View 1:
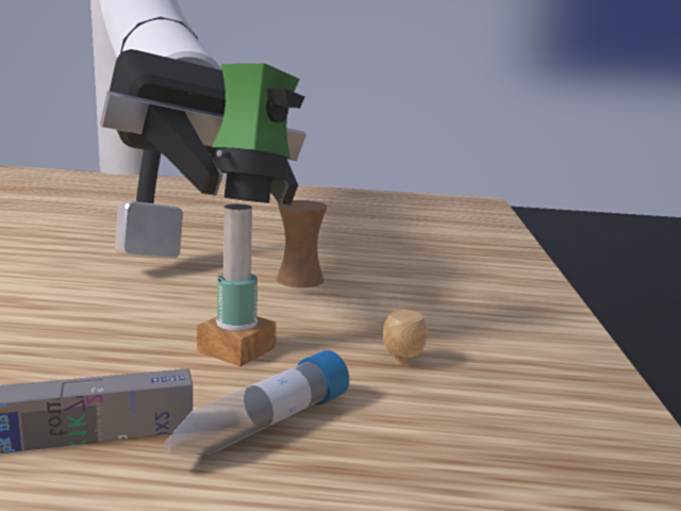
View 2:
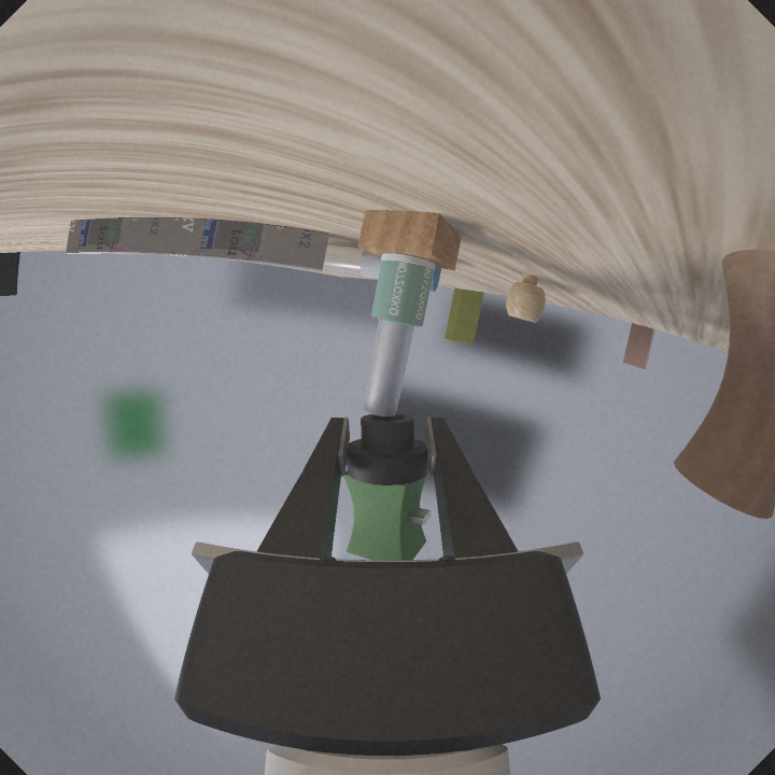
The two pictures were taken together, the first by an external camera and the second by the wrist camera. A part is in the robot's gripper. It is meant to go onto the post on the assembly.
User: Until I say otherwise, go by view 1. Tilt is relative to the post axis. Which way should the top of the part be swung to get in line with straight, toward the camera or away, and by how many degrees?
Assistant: Toward the camera, 13°
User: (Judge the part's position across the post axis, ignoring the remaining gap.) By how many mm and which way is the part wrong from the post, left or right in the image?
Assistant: 4.8 mm right
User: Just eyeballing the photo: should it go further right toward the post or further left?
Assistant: It should go further left.
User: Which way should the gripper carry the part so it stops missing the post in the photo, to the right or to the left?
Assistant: It should carry it to the left.
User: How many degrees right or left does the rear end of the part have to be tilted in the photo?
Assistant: 6° left.
